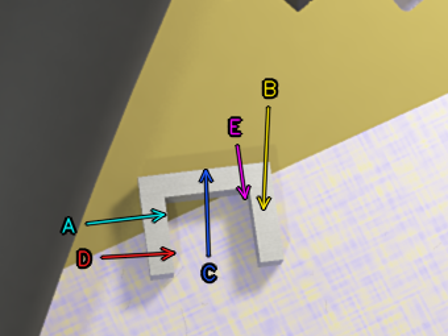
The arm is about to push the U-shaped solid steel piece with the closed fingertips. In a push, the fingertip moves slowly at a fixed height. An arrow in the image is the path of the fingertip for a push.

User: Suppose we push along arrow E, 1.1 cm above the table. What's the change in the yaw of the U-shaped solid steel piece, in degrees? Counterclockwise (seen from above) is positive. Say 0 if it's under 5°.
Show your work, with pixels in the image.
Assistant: The push goes from (237, 145) to (245, 197).
In the image, it goes mostly down.
The center of mass is at (208, 210).
The push's line passes right of the center of mass.
Pushing down, right of the center of mass, turns it clockwise.
Answer: -24
